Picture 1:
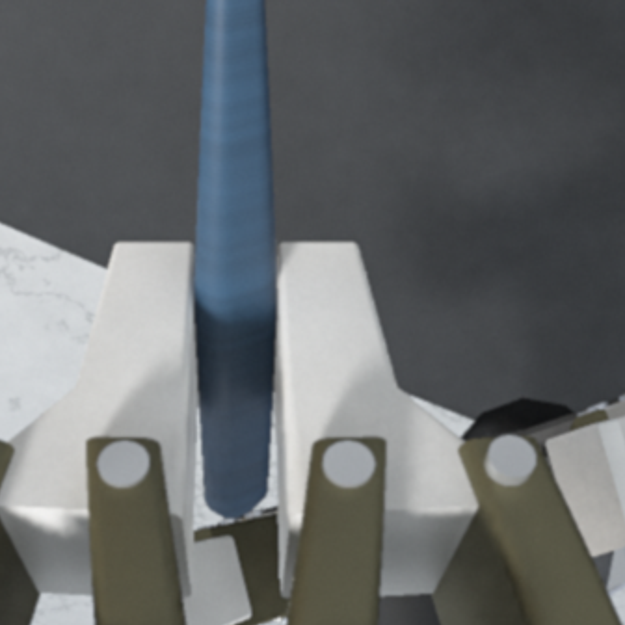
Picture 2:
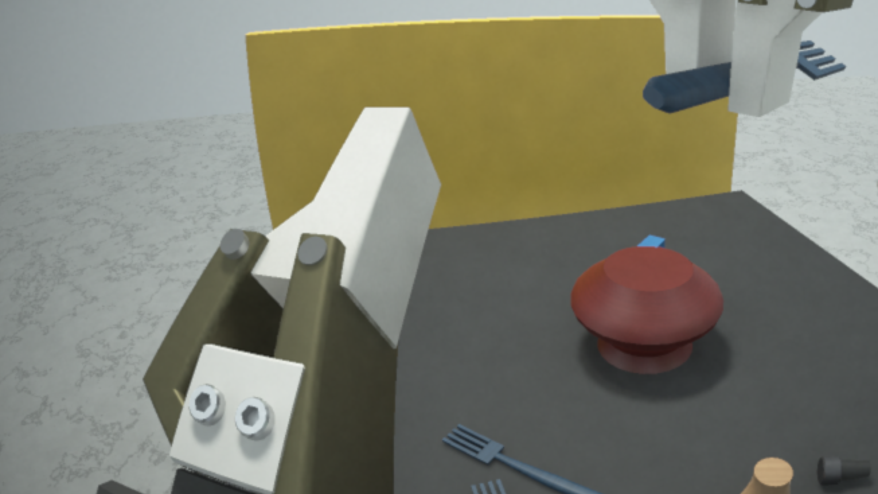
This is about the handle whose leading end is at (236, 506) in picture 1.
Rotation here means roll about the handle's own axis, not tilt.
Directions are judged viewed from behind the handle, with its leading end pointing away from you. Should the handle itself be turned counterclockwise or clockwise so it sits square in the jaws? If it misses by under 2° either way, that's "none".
Clockwise

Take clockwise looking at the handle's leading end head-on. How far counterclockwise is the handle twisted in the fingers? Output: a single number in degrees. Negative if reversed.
-26

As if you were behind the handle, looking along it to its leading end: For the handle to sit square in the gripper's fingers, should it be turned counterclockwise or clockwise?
Clockwise
